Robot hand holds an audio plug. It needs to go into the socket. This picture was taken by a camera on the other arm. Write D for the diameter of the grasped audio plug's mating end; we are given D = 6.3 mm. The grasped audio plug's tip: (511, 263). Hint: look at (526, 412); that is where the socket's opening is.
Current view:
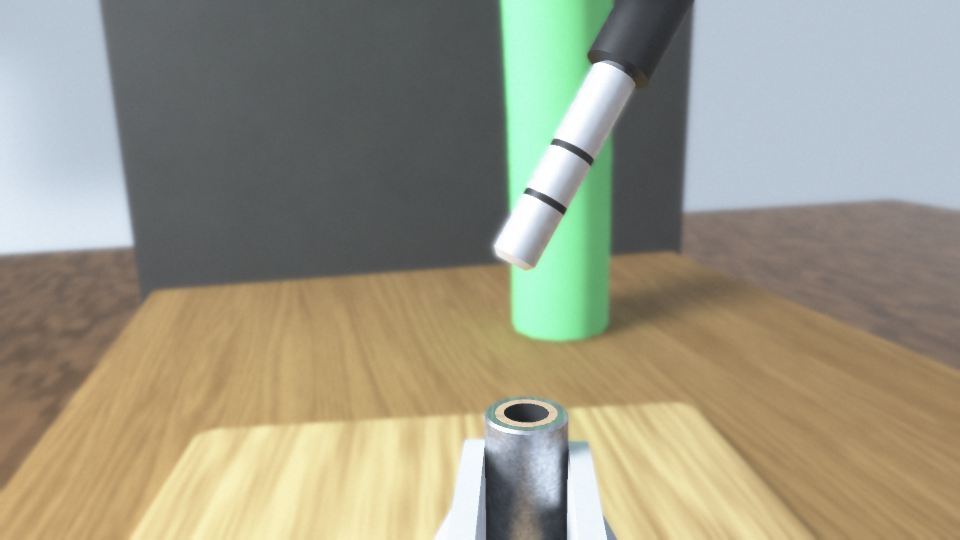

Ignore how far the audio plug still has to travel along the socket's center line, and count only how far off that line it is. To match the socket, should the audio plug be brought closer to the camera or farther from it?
Farther
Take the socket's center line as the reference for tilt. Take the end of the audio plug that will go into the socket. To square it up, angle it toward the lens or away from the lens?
Away from the lens
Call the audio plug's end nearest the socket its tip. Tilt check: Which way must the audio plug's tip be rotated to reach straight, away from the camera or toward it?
The tip must be rotated 15° away from the camera.
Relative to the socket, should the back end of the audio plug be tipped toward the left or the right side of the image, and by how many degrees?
Toward the left side, 29 degrees
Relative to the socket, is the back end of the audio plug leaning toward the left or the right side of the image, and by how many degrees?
Toward the right side, 29 degrees
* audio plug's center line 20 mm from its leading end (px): (582, 134)
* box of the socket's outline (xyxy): [503, 403, 548, 422]
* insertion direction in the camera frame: [0.02, 0.97, 0.24]
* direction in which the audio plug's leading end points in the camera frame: [-0.48, 0.88, 0.00]
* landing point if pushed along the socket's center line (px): (511, 417)
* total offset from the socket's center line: 0.3 cm
